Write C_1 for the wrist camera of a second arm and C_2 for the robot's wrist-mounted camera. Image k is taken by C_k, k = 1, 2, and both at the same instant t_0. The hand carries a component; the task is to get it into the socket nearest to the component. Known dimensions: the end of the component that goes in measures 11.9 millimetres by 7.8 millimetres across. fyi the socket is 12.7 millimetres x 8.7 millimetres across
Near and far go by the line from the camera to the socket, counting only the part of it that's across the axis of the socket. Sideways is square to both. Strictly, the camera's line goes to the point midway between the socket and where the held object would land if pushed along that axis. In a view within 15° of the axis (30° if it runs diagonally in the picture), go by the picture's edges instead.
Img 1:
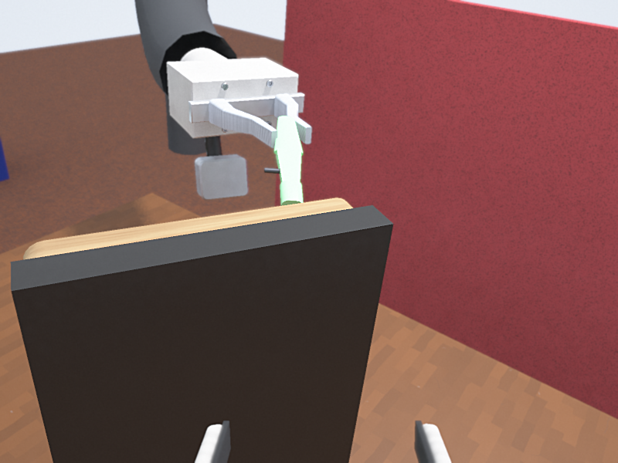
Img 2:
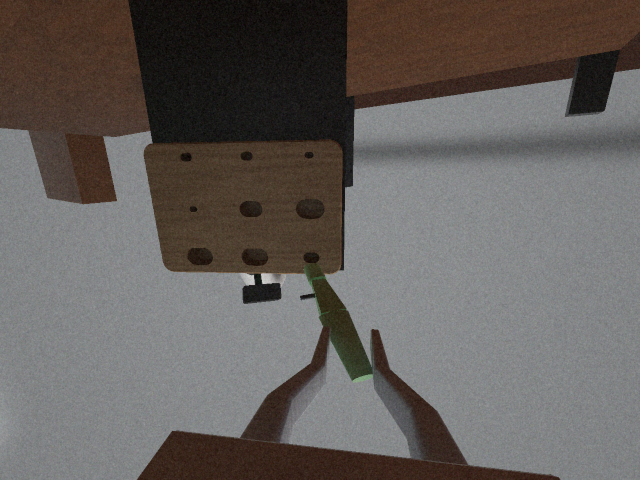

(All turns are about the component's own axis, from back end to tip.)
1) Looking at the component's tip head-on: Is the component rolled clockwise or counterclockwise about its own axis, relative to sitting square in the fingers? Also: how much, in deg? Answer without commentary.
3° counterclockwise
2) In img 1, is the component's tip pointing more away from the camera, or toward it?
toward
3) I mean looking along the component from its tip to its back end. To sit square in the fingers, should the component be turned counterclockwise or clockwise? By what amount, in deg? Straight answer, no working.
3° clockwise
